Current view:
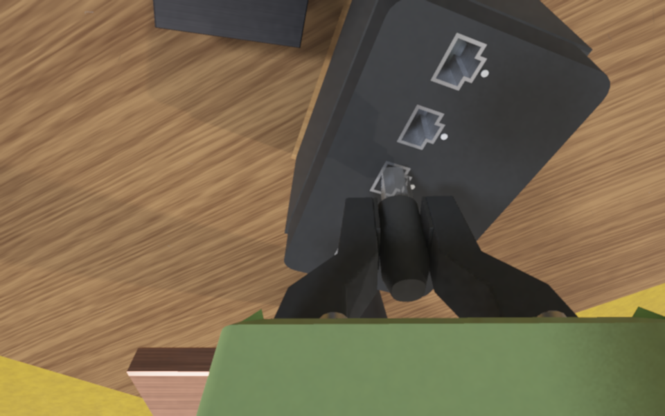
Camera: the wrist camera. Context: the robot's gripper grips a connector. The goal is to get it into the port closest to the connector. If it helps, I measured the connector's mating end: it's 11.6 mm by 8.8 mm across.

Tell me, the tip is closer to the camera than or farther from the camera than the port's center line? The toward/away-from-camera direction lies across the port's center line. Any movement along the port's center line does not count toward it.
closer
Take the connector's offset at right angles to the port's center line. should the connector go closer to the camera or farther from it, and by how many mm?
farther from the camera, 4 mm
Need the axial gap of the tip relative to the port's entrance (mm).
4 mm
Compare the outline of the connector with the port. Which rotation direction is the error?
Counterclockwise
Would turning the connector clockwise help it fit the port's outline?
Yes.
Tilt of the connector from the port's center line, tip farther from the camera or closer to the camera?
closer
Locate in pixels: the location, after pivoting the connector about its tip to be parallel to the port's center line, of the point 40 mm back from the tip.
(402, 276)
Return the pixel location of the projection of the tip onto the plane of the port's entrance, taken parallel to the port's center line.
(390, 171)
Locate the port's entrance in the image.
(389, 179)
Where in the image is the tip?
(391, 179)
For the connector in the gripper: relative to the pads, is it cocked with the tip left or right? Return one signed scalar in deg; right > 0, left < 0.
-1
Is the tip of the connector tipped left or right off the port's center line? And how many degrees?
left, 1°
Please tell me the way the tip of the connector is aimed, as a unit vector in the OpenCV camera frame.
[0.00, -0.72, 0.70]
